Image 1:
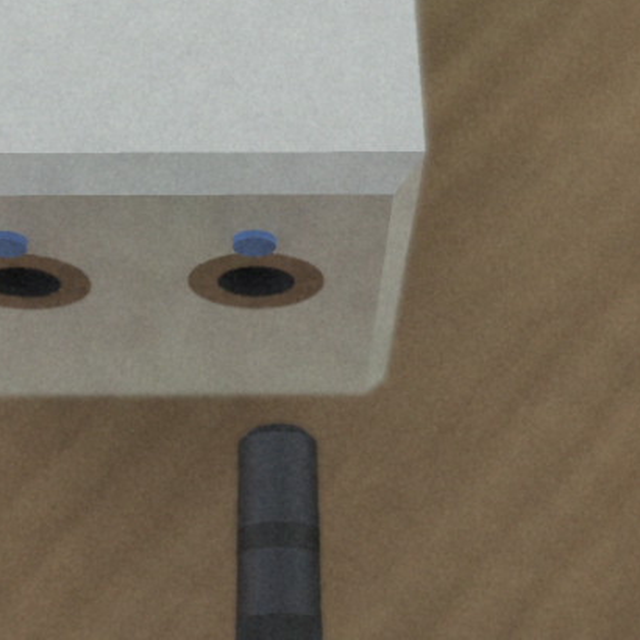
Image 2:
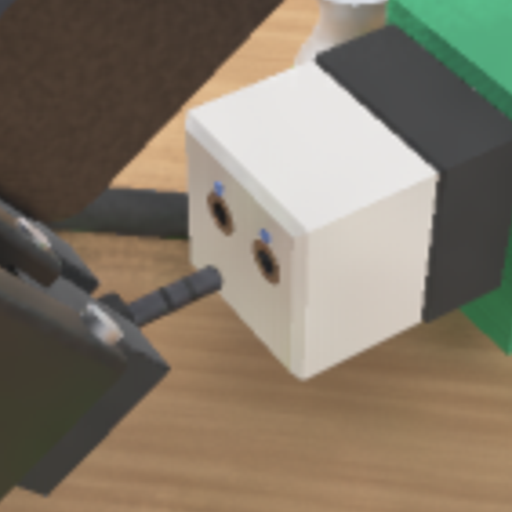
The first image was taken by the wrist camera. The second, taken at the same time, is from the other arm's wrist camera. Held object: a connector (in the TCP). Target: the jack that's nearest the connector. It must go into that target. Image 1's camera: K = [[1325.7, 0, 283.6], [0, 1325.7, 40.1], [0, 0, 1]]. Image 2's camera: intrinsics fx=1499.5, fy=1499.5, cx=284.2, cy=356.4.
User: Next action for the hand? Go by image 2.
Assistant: Move the connector 0.9 mm down in the image and 2.7 mm away from the camera. Then slide it straight in.
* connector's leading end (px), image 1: (277, 431)
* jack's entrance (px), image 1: (256, 281)
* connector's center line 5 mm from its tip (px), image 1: (278, 551)
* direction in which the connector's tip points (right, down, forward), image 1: [-0.01, -0.84, 0.55]
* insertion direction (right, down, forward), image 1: [0.00, -0.83, 0.56]
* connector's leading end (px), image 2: (218, 276)
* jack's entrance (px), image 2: (266, 261)
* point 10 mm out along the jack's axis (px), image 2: (202, 291)
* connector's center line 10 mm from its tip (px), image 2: (151, 307)
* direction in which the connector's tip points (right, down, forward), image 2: [0.83, -0.42, 0.38]
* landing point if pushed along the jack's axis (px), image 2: (270, 251)
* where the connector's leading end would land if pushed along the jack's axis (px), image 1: (277, 258)
